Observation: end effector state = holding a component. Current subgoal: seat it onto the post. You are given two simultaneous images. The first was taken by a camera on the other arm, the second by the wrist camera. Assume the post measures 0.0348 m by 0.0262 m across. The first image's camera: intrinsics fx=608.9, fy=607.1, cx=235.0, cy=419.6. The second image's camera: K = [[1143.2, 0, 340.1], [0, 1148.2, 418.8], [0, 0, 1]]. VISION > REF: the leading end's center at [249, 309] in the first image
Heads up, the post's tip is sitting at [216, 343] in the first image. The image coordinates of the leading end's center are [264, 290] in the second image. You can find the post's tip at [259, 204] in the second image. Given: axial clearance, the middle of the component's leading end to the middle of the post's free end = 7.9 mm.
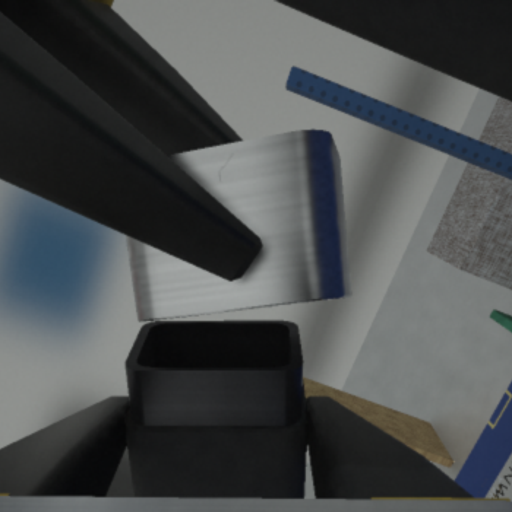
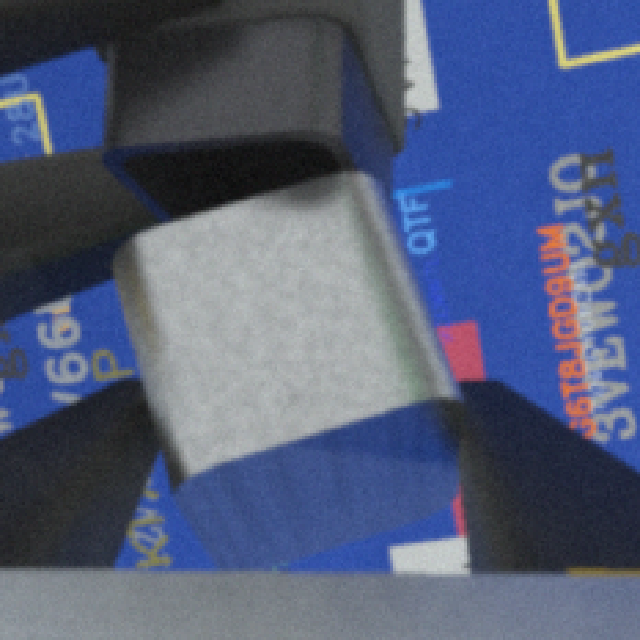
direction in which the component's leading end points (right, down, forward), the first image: [0.12, 0.98, 0.17]
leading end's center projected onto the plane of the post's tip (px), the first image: [249, 345]
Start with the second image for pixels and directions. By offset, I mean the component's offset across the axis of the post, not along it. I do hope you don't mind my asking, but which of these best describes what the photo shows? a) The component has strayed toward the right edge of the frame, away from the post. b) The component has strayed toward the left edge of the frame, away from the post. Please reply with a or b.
a
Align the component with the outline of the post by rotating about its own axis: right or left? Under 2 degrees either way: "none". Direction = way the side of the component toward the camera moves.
left
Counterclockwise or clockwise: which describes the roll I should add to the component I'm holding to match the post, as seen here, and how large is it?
Counterclockwise, 11°.
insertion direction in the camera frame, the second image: [0.01, -0.98, 0.20]
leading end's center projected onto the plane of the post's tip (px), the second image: [266, 227]
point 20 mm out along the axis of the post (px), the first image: [213, 246]
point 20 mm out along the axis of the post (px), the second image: [254, 374]
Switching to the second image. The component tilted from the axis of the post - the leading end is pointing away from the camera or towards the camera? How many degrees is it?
away, 13 degrees
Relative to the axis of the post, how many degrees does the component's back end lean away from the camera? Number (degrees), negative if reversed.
-13
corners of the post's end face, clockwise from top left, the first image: [144, 320], [297, 320], [304, 370], [121, 370]
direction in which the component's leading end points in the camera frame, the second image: [-0.30, -0.88, 0.37]
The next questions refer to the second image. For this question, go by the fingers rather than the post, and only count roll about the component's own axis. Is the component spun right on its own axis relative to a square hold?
no
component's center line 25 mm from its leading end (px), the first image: [234, 177]
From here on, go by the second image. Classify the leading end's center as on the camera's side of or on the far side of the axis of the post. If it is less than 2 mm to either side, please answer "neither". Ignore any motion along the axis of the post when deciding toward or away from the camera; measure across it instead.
far side
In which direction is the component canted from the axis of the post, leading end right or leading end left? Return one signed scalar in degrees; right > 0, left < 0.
-17
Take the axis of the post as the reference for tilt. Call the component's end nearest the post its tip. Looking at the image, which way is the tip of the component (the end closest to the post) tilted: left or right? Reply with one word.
left
